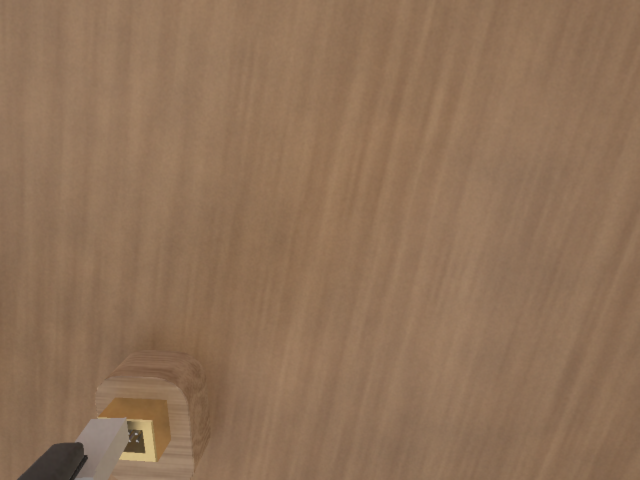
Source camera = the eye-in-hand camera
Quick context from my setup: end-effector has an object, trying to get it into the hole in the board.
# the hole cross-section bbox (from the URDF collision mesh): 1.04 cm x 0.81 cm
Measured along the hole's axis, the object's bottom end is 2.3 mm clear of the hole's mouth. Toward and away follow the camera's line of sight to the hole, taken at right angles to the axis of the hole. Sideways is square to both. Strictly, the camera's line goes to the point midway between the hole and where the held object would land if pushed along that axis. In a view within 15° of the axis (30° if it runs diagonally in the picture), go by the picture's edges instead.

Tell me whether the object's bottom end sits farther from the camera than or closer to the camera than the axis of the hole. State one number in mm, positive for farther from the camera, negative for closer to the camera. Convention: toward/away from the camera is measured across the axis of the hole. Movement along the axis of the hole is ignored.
-2.7

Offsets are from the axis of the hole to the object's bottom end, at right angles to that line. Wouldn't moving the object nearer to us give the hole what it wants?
No

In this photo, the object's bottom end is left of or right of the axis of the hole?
Left

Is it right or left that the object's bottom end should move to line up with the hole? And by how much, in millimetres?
5.8 mm right

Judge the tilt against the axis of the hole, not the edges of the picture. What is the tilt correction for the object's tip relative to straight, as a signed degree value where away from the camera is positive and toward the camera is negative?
-5°

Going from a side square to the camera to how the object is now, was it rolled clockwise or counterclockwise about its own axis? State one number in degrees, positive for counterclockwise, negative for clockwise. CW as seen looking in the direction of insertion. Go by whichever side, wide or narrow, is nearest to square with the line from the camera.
34
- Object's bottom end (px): (110, 428)
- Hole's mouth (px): (127, 440)
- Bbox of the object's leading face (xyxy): [91, 417, 129, 440]
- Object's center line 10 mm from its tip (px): (94, 454)
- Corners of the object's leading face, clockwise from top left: (91, 418), (126, 417), (129, 439), (95, 440)
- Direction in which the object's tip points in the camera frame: [-0.05, -0.24, 0.97]
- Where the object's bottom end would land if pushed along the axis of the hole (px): (115, 423)
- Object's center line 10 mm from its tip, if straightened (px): (89, 454)
